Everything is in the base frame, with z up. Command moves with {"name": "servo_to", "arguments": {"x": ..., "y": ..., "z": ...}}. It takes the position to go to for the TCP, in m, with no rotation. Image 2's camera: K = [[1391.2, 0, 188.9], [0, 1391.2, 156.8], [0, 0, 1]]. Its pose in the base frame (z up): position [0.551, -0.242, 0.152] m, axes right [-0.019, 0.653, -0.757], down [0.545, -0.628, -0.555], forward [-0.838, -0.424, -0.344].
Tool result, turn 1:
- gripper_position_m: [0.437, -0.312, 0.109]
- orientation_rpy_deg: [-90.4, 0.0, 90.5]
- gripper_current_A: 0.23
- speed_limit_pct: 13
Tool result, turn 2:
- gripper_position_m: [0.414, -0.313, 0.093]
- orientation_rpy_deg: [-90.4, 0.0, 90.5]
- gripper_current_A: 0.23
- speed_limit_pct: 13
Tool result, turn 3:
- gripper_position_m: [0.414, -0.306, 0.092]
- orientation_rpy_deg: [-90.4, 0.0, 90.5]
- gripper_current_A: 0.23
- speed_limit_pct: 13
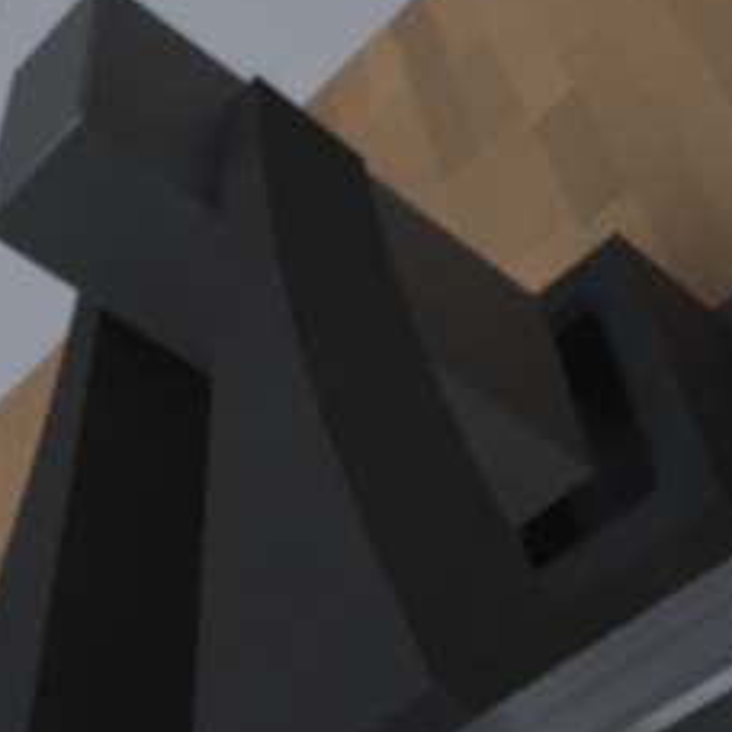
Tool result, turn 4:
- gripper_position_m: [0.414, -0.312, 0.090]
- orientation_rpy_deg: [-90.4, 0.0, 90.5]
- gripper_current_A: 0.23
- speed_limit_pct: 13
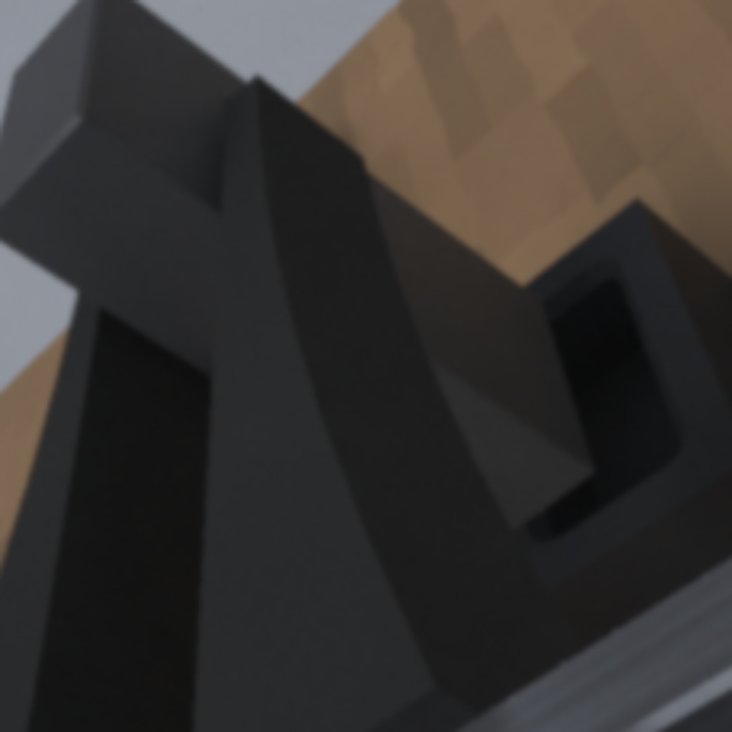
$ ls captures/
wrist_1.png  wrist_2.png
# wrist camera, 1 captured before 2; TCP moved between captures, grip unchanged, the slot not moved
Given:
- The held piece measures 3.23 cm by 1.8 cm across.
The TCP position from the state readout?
[0.414, -0.312, 0.090]
